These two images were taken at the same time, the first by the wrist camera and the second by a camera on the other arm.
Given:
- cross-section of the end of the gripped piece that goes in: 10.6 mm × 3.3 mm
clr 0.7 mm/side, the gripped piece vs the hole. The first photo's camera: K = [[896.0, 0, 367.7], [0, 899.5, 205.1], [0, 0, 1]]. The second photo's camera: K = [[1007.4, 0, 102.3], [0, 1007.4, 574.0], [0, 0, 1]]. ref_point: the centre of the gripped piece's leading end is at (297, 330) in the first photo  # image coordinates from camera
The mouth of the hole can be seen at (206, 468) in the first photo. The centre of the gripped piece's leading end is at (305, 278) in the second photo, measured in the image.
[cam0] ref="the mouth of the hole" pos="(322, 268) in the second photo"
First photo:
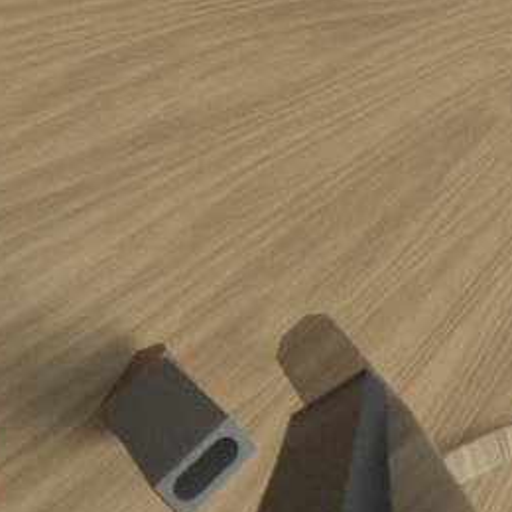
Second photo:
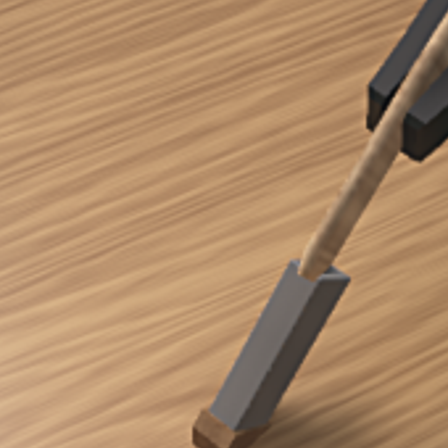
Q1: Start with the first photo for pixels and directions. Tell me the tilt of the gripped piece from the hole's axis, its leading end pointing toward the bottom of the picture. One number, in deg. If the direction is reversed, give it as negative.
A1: -8.3
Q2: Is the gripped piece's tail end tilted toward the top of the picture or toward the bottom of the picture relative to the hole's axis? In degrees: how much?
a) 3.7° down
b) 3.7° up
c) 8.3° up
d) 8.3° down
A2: d
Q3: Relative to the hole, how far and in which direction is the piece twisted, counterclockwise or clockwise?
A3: It's twisted 3.7° counterclockwise.
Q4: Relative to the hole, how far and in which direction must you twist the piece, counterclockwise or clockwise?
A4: Twist it 3.7° clockwise.
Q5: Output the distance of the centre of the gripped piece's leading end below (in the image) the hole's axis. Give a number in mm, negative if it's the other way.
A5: -20.5
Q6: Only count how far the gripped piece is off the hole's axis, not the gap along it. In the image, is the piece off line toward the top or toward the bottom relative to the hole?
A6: Toward the top
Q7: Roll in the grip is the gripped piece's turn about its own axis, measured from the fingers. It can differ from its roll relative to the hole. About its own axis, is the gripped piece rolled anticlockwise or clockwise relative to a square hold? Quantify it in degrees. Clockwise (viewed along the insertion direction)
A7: 0.0°
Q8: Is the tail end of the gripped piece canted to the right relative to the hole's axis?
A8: no
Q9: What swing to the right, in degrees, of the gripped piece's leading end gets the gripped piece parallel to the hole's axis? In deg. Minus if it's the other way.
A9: -6.9
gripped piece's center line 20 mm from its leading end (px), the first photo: (338, 385)
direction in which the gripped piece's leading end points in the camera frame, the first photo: [-0.34, -0.25, 0.91]
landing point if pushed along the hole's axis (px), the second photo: (299, 290)
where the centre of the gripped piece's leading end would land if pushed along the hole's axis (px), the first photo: (291, 326)
